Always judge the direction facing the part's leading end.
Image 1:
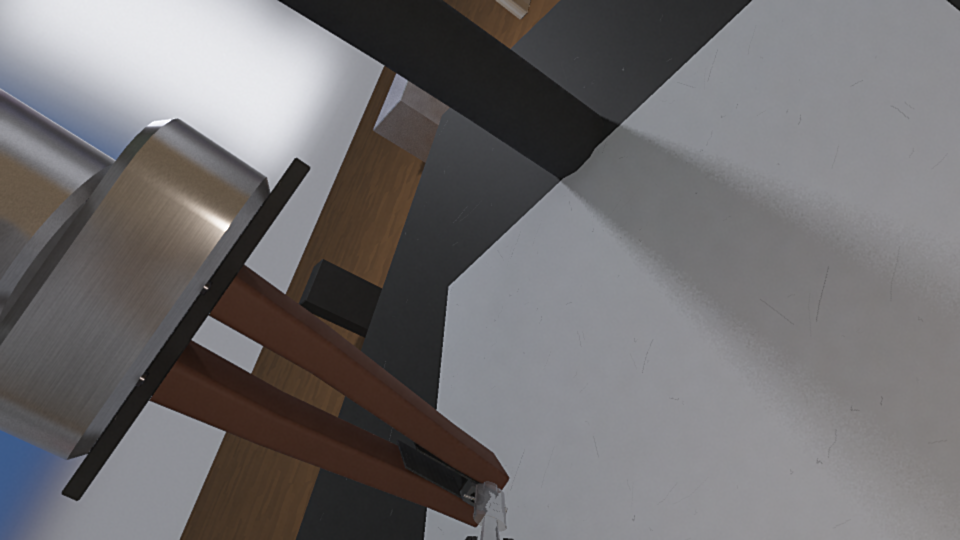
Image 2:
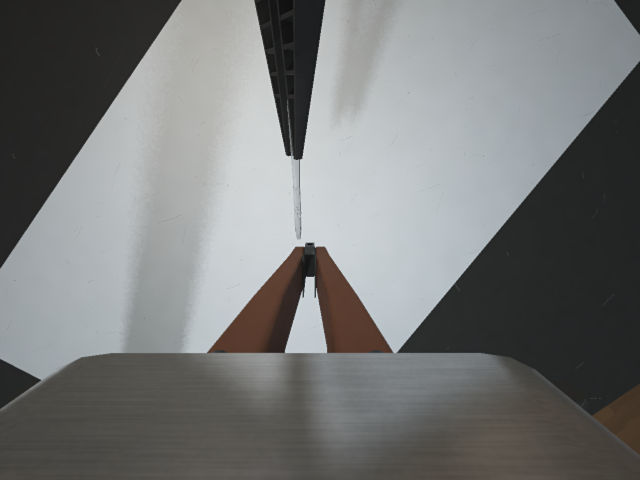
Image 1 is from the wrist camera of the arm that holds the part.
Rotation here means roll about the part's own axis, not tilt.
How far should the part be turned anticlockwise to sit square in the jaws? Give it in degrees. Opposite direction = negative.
-16

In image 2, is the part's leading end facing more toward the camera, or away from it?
away
